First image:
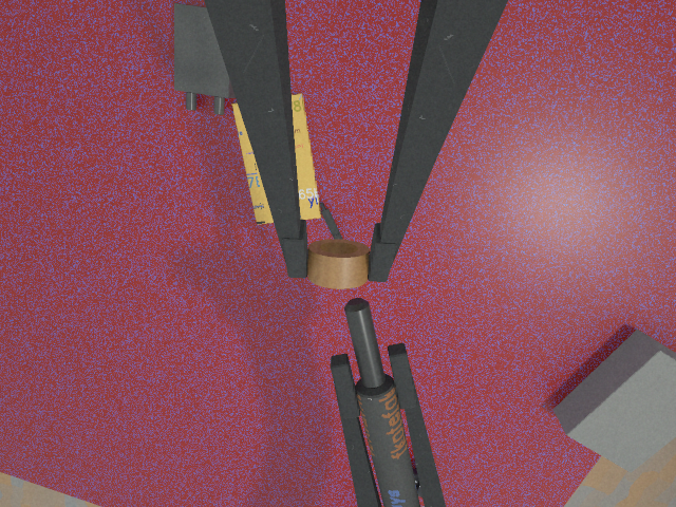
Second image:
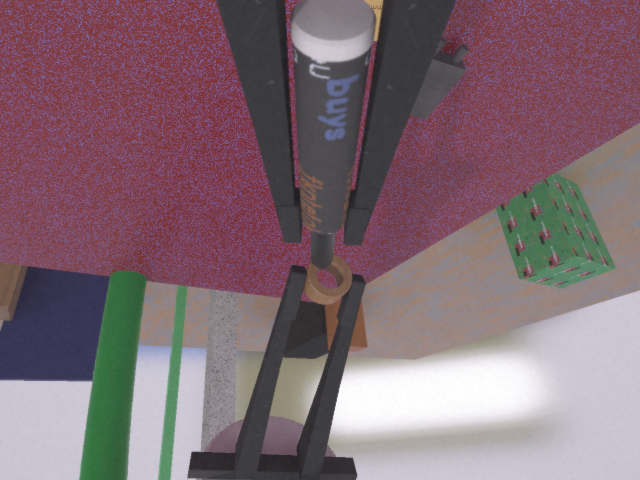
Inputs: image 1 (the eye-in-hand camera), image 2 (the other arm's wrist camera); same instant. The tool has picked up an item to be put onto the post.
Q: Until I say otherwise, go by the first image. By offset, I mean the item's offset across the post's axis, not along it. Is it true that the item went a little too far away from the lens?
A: No

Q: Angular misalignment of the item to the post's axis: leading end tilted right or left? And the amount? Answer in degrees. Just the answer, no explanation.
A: 15 degrees left

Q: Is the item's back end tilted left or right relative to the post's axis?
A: Right
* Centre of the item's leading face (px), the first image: (337, 277)
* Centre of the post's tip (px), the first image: (355, 301)
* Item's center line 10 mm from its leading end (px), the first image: (339, 248)
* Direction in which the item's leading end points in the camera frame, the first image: [-0.05, 0.95, 0.31]
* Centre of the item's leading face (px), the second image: (330, 274)
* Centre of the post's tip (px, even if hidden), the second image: (321, 259)
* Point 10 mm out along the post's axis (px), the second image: (321, 269)
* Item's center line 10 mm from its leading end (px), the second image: (323, 282)
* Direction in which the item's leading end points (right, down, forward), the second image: [0.28, -0.43, -0.86]
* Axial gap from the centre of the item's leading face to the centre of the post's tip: 10.5 mm
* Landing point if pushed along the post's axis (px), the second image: (331, 264)
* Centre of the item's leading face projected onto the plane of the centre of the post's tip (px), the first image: (344, 306)
